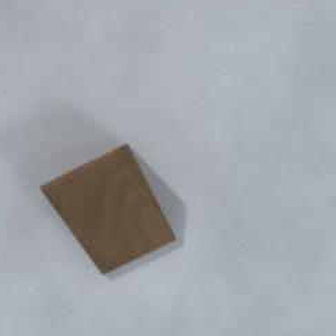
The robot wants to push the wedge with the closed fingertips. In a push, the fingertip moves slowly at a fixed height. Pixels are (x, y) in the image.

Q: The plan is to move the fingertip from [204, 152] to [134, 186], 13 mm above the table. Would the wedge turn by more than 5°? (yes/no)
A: no
